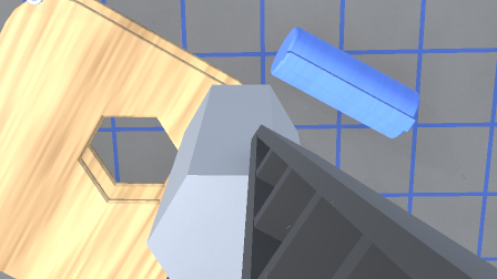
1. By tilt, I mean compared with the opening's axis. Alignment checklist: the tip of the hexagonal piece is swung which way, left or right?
right
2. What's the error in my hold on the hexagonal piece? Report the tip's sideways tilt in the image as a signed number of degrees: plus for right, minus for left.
2°
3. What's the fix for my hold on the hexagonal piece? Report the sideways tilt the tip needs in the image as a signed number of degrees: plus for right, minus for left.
-2°
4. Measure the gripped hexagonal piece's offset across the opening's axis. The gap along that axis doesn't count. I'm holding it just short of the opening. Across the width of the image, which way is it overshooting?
To the right.
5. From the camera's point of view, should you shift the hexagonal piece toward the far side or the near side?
The far side
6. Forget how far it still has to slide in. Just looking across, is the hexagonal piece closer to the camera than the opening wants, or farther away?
closer
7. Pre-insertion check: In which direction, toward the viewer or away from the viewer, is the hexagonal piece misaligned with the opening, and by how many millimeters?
Toward the viewer, 27 mm
